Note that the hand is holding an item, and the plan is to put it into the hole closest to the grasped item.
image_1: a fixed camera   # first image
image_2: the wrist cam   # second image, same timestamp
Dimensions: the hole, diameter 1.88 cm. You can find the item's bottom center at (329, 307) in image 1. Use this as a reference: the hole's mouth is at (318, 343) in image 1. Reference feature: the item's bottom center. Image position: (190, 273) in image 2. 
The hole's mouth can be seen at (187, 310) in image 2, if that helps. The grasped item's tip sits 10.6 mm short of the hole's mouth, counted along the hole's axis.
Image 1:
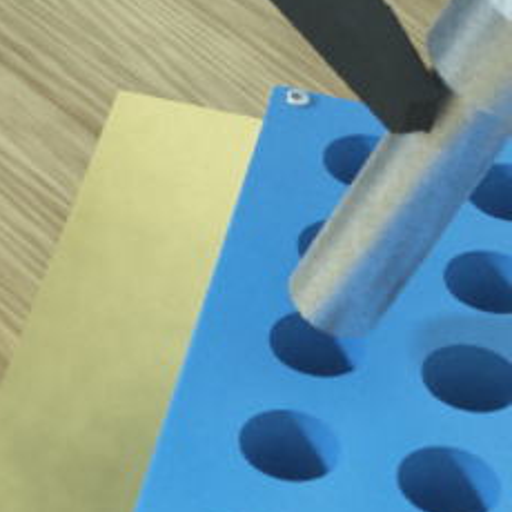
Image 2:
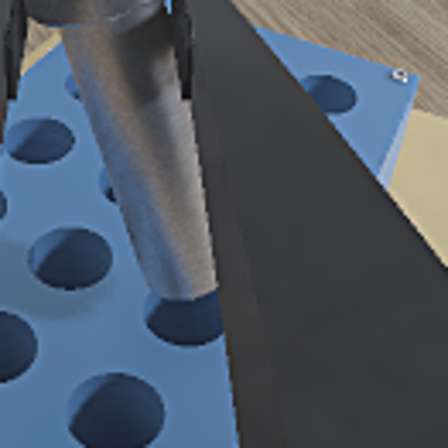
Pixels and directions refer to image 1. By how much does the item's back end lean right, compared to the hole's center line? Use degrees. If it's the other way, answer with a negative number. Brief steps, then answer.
Bottom at (329, 307)
50 mm back along its center line: (456, 123)
If it were straight, that would be at (369, 97)
The difference has a component of 90.5 px right
At about 5.79 px/mm, that's 90.5 / 5.79 = 15.6 mm
Its back end leans asin(15.6 / 50) = 18° that way, so its bottom points left
Answer: 18
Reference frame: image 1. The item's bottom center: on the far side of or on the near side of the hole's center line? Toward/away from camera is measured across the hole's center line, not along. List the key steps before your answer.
Image 1: bottom at (329, 307), hole at (318, 343)
Image 2: bottom at (190, 273), hole at (187, 310)
Let g be the gap along the axis, d the offset away from image 1's camera, and s the offset to the right in image 1
s ≈ 0.8 mm
In image 1 it looks 7.0 mm out along the axis: 0.75 g + 0.66 d = 7.0
In image 2 it looks 7.7 mm out along the axis: 0.61 g - 0.75 d + 0.25 s = 7.7
Solving: g = 10.6 mm, d = -1.4 mm
Answer: Near side
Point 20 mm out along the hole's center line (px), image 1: (333, 264)
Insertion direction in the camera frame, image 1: [-0.02, 0.76, 0.65]
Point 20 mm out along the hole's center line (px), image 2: (195, 248)
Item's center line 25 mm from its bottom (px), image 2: (161, 177)
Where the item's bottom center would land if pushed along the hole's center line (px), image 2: (186, 304)
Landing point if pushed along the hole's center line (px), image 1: (321, 348)
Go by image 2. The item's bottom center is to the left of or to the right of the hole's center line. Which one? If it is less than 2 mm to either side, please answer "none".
none
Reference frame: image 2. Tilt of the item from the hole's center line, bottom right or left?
Right
